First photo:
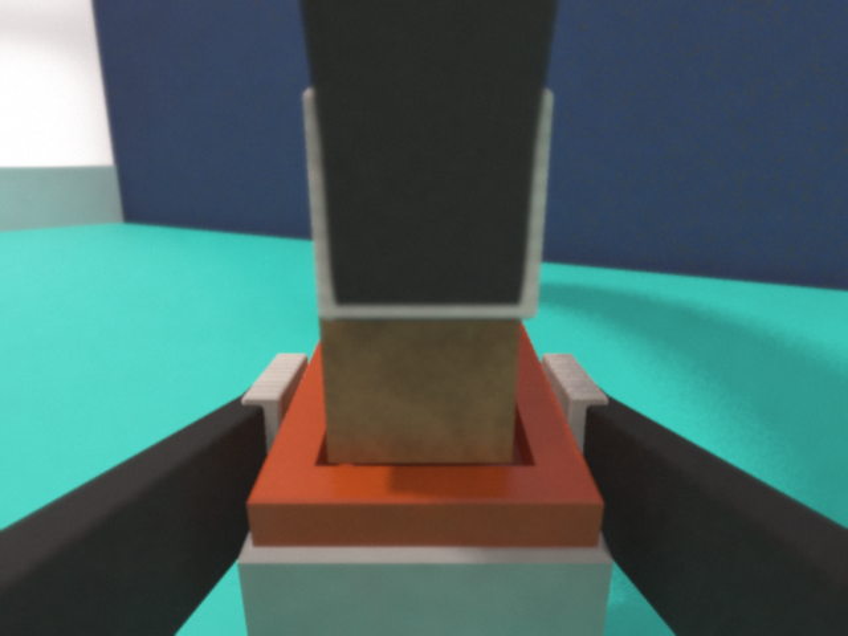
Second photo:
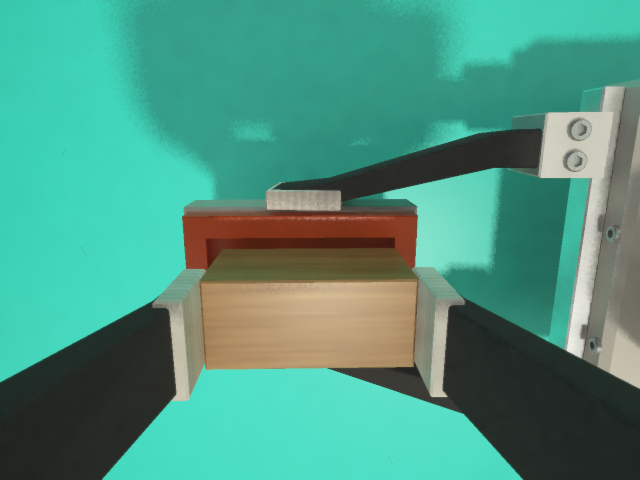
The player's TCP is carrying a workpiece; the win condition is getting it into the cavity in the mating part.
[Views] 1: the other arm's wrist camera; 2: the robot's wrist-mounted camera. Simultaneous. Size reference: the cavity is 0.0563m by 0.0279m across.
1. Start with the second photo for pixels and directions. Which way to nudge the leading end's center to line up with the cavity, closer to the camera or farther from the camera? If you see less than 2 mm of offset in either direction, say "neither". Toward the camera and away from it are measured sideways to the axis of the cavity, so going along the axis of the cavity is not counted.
neither

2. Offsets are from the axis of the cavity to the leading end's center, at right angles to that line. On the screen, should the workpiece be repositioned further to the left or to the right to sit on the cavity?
It should be repositioned further to the left.

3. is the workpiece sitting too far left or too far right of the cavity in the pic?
too far right
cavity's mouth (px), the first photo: (424, 369)
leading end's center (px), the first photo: (420, 375)
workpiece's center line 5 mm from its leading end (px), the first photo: (420, 347)
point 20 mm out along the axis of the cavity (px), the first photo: (424, 255)
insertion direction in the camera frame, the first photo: [0.00, 0.94, 0.35]
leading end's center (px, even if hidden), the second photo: (309, 284)
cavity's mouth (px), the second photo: (301, 282)
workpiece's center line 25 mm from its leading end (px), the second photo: (309, 318)
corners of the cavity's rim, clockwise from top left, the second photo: (205, 238), (395, 237), (391, 323), (211, 325)
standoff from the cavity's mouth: 0 mm
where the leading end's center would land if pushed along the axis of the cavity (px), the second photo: (309, 284)
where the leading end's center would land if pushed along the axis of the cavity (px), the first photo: (420, 375)
